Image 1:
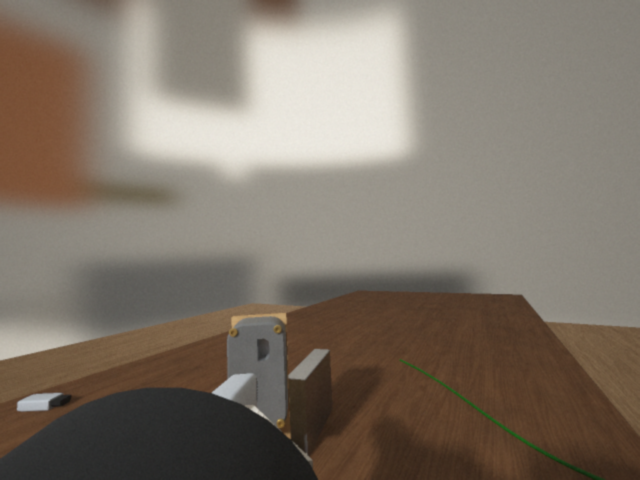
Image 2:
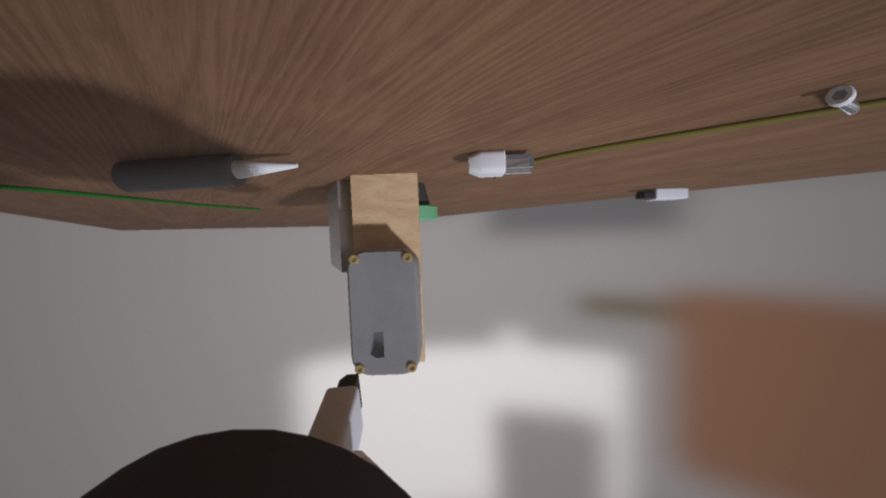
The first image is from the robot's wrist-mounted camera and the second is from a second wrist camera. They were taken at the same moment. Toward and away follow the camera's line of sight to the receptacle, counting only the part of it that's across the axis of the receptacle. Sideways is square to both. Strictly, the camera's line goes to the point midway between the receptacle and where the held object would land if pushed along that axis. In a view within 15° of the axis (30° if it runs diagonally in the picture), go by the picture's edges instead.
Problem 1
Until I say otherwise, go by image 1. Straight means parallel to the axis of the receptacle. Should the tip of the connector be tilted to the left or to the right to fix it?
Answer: The tip should be tilted to the left.
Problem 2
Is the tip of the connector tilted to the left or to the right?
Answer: The tip is tilted to the right.
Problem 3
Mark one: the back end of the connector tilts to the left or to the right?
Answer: left
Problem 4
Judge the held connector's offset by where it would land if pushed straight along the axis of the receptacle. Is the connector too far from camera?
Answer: Yes
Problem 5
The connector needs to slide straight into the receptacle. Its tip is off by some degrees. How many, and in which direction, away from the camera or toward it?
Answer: 8 degrees, away from the camera.
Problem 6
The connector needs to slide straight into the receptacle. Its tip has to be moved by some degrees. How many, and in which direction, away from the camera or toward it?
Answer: 8 degrees, toward the camera.
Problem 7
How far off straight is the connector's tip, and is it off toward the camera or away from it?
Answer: 8°, away from the camera
